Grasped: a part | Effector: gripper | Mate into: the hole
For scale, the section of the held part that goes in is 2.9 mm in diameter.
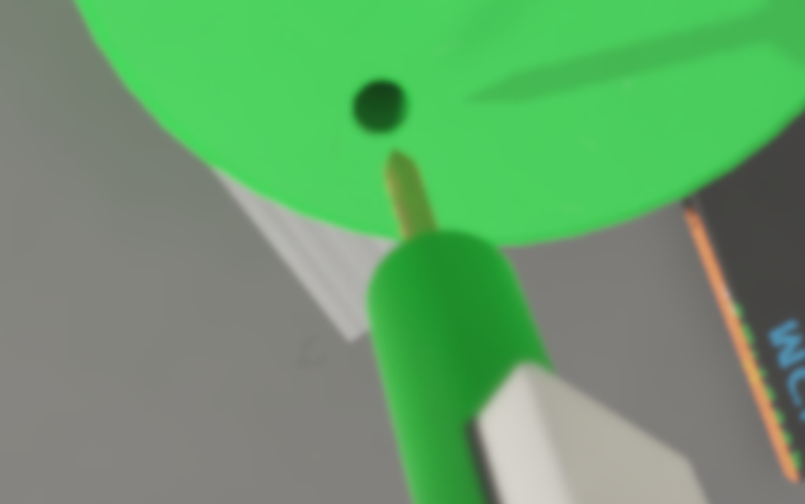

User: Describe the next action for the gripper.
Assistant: Move the part 1.2 mm nearer to the camera. Then guide it straight in.
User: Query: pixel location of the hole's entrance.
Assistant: (382, 107)
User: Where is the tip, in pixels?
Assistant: (394, 149)
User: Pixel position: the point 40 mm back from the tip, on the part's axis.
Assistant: (470, 385)
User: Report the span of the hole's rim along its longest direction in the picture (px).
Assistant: 58 px
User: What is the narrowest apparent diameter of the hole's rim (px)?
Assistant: 54 px
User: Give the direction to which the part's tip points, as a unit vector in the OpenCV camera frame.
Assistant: [-0.01, -0.22, 0.97]
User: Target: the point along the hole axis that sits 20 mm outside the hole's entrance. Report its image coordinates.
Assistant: (412, 205)
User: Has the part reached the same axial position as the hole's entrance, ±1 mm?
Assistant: No
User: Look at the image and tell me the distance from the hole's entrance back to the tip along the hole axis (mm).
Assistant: 6.5 mm
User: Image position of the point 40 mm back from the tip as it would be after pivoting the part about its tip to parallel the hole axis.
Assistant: (467, 388)
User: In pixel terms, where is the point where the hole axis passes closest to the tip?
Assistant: (391, 137)
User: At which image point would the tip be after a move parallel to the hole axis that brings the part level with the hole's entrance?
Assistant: (384, 119)
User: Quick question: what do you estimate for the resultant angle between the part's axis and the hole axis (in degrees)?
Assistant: 0°
